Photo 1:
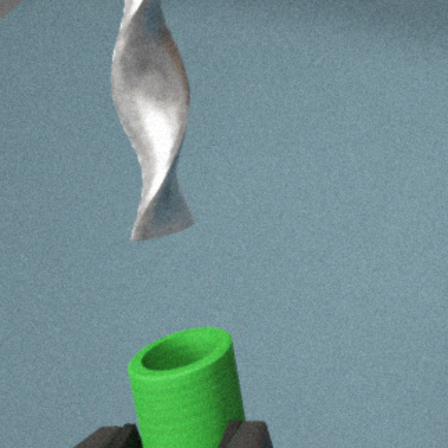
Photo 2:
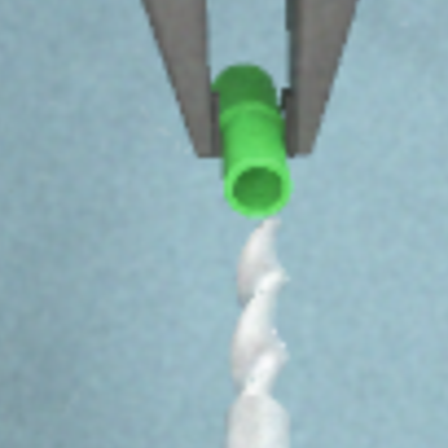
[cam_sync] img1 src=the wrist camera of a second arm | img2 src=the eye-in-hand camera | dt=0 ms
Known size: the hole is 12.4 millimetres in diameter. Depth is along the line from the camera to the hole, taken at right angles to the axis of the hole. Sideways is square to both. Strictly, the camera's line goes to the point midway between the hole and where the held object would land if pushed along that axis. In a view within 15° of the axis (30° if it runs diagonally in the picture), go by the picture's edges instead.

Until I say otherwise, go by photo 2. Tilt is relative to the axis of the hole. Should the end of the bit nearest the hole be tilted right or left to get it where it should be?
left

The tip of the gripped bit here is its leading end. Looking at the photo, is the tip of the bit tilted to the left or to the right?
To the right.

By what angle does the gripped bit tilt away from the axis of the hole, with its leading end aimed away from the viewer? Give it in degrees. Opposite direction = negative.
1

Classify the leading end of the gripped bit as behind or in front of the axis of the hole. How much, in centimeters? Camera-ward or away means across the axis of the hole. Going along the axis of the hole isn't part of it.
behind, 0.15 cm

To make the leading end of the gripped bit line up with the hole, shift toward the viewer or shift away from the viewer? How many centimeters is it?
toward, 0.15 cm

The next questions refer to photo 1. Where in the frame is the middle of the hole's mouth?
(181, 350)

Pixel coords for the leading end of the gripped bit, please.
(164, 230)

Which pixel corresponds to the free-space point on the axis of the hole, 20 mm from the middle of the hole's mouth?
(160, 238)

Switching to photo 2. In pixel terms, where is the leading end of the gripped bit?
(264, 236)

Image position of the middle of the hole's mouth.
(258, 189)

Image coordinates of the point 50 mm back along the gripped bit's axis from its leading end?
(259, 365)

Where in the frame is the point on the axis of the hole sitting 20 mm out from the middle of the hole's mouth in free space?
(264, 228)

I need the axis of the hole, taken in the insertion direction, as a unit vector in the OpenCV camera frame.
[0.00, -0.68, 0.73]

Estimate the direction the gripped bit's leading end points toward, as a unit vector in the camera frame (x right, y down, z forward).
[0.09, -0.67, 0.73]

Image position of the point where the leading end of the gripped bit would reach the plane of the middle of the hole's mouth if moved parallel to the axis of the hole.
(258, 194)

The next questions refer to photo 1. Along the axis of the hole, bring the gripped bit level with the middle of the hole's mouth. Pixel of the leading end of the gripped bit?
(185, 345)

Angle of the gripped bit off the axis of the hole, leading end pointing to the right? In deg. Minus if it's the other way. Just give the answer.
-4
